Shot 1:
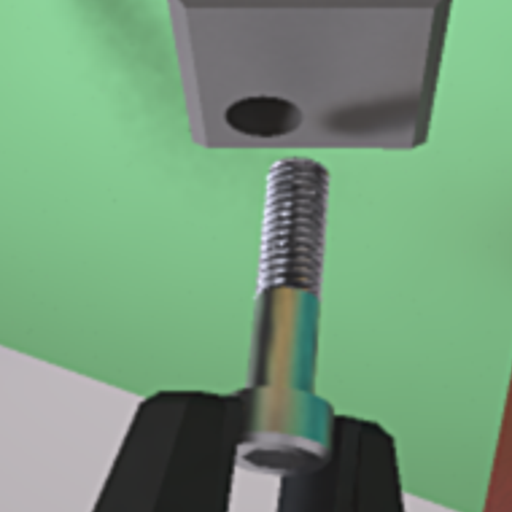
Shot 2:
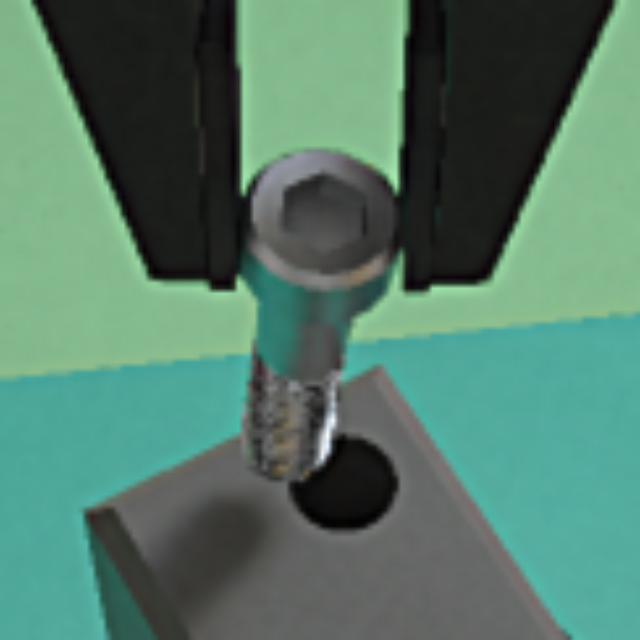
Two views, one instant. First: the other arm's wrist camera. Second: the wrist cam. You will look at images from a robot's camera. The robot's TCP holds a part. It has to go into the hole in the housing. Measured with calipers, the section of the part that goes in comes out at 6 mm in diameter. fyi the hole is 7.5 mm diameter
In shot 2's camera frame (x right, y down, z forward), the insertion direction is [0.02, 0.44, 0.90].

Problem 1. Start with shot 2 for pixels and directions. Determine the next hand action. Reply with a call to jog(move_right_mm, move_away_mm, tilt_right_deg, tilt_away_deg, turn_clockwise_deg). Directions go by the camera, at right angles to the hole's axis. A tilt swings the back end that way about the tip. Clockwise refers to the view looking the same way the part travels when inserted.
jog(4.1, -0.3, -5, 1, 0)
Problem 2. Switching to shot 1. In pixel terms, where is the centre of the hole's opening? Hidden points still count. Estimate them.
(264, 117)
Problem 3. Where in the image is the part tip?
(299, 172)
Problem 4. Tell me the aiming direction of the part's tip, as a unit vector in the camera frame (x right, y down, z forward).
[0.08, -0.80, 0.59]
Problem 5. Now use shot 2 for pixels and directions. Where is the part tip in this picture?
(283, 444)
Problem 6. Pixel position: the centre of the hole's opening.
(343, 483)
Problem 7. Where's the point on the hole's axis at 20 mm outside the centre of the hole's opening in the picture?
(349, 324)
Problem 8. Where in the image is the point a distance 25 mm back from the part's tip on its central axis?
(320, 233)
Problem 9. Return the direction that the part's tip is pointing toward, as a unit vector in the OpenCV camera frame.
[-0.07, 0.42, 0.90]
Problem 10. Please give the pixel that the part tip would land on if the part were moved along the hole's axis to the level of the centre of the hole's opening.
(283, 478)
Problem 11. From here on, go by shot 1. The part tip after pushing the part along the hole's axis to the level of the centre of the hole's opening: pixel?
(299, 129)
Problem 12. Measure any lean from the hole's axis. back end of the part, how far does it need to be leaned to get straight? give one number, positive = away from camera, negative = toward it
+3°
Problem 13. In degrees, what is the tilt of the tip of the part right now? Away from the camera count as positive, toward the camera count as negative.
+3°
